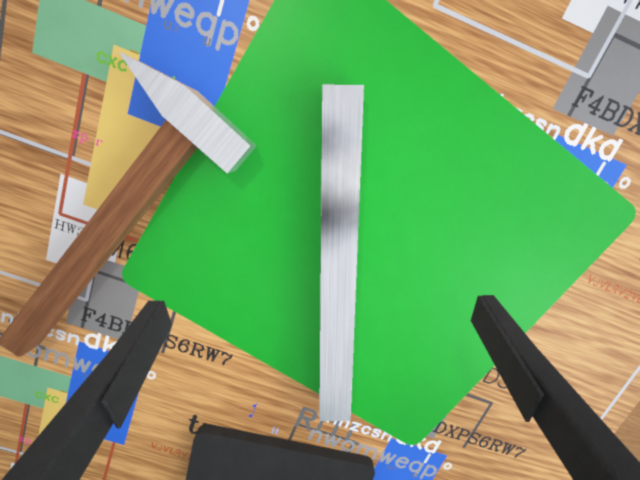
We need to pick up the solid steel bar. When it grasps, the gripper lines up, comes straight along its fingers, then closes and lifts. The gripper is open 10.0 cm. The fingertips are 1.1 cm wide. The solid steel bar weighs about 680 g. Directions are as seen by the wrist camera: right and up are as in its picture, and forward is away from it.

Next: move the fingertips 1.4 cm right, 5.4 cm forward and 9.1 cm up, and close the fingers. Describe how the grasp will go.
The fingers miss it, and close on air.

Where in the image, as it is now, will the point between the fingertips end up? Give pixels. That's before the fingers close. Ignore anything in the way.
(349, 101)

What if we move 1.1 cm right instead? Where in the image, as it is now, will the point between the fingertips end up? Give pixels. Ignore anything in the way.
(354, 310)

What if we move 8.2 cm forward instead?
(320, 280)
